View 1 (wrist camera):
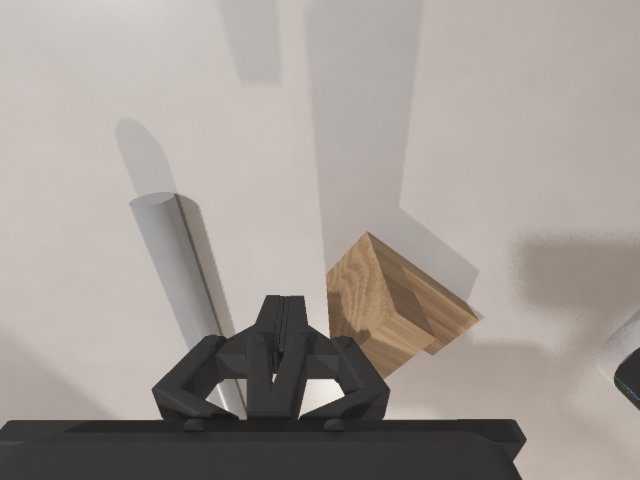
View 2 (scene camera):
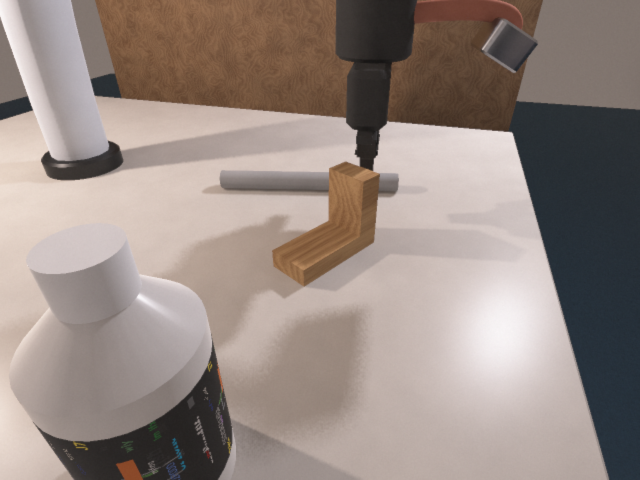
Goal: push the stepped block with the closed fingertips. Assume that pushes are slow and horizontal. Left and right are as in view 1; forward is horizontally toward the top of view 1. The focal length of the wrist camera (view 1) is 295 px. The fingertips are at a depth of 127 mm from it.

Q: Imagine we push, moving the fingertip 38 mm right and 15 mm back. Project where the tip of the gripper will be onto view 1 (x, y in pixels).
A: (369, 331)

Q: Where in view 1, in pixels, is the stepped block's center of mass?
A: (390, 302)

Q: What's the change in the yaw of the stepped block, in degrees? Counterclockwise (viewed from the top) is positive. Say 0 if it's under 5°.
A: 0
